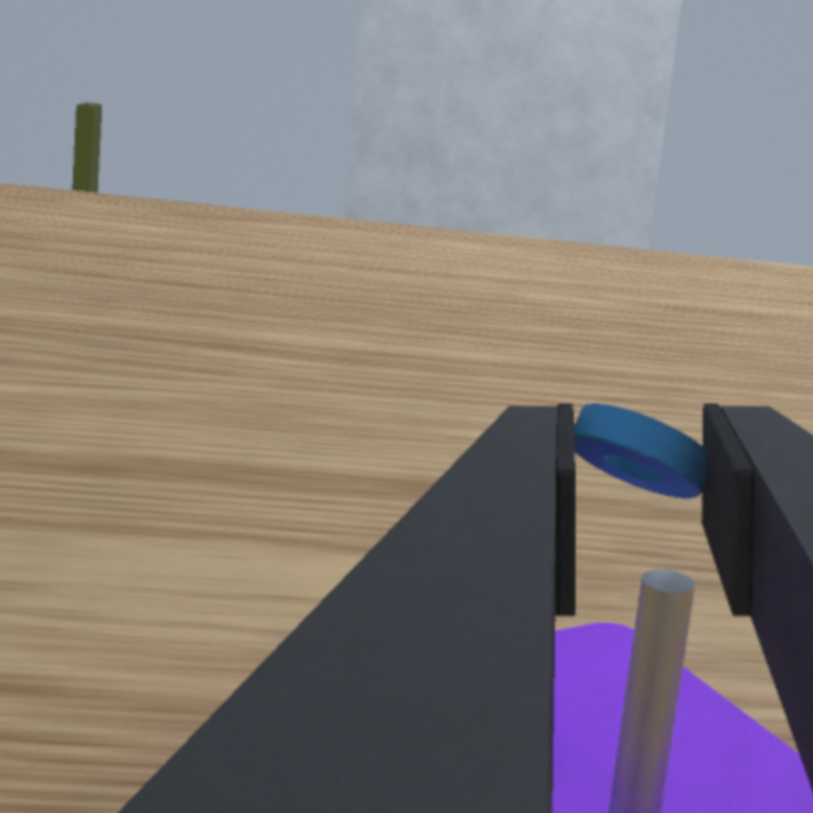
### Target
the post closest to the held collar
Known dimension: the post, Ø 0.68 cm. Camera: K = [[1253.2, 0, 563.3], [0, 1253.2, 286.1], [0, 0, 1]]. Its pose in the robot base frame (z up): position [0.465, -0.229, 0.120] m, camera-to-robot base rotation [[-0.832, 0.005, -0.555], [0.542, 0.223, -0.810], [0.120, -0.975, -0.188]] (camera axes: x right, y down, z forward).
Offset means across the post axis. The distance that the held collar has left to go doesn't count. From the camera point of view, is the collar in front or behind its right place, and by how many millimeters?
Behind, 6 mm

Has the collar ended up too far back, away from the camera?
Yes

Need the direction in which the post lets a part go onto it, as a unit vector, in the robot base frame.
[0.00, 0.00, -1.00]

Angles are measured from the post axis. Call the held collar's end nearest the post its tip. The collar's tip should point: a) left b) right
b

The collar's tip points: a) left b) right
a

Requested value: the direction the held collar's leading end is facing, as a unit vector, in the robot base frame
[0.51, 0.26, -0.82]

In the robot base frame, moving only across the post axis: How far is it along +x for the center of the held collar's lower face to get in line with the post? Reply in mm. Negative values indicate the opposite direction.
-1

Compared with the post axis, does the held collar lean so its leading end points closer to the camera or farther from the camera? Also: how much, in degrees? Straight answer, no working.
closer, 32.5°

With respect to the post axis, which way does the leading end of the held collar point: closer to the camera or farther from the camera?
closer

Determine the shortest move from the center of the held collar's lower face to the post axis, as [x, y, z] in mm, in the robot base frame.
[-1.1, 8.7, 0.0]

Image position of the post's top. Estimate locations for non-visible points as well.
x=668, y=580

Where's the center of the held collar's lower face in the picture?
x=632, y=469

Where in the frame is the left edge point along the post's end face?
x=641, y=576

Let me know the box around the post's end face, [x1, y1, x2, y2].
[641, 569, 695, 592]

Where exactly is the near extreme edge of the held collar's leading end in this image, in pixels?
x=644, y=455

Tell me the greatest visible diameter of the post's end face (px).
54 px

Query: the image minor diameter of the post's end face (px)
22 px

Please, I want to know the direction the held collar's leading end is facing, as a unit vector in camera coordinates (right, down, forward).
[-0.38, 0.86, -0.34]

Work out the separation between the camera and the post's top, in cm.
16.3 cm

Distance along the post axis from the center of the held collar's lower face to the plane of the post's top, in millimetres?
12 mm

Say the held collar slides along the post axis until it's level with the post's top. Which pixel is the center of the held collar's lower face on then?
x=621, y=554

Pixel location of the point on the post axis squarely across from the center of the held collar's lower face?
x=681, y=492

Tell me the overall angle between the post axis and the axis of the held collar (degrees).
34.8°
